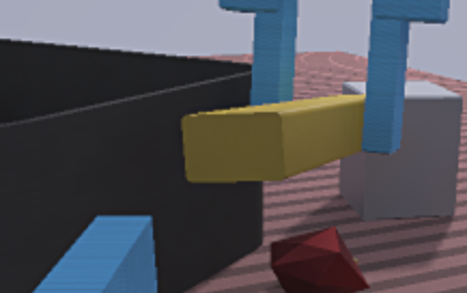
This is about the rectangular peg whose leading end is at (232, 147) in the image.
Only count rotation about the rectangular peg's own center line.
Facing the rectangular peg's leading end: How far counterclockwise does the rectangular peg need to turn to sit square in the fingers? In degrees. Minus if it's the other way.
-7
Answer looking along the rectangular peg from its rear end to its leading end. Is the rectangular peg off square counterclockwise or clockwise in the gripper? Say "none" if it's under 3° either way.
Clockwise
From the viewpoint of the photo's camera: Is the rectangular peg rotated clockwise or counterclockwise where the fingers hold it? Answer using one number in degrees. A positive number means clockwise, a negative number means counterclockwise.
-7
